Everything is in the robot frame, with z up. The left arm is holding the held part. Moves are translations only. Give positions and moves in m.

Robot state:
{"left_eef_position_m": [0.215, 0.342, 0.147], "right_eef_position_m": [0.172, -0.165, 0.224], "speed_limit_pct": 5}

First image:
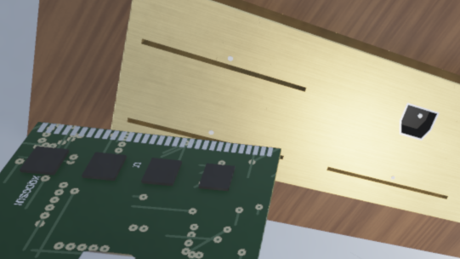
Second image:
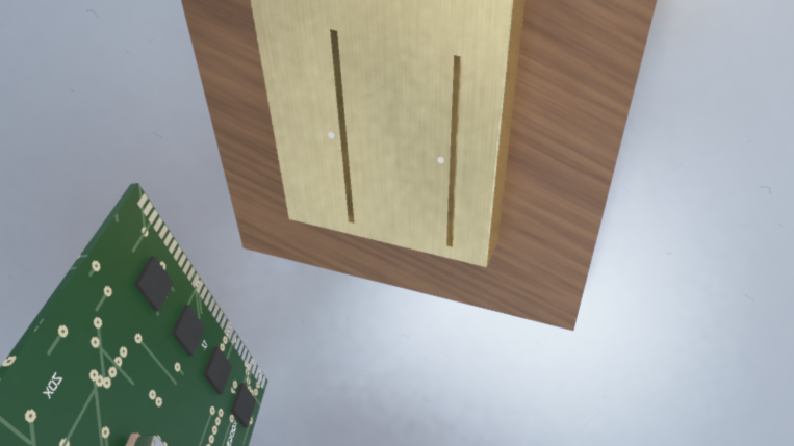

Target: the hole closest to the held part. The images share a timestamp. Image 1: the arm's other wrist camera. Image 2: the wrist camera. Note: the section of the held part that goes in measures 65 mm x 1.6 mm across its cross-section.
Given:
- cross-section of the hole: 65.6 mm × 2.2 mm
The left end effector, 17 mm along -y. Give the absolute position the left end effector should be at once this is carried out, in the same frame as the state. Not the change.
[0.215, 0.325, 0.147]
